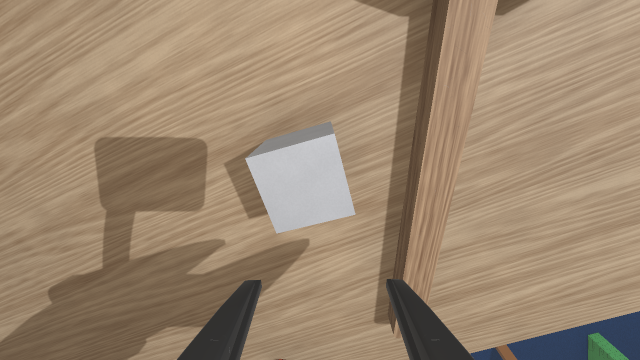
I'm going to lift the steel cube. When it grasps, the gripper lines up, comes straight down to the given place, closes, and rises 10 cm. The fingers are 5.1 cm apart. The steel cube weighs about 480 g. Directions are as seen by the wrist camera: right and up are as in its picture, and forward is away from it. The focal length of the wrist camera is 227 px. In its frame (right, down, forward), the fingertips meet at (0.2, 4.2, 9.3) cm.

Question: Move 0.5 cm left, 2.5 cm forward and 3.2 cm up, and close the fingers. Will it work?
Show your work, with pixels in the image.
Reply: Open fingertips: (264, 200) and (362, 199)
Their height above the table: 2.6 cm
Way in: clear.
The fingers overlap it by 1.3 cm from their tips.
Width at the pads: 4.1 cm
Once gripped, the pads press on it about 10° from head-on.
Weight: about 480 g
Center of mass: (305, 173), 1.5 cm horizontally from the middle of where it's gripped
The pads can hold that.
Answer: Yes.

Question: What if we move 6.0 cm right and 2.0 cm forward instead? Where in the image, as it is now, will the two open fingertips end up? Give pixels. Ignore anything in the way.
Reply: (391, 264) and (494, 264)

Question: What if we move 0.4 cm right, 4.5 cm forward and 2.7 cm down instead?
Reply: (286, 293) and (370, 293)
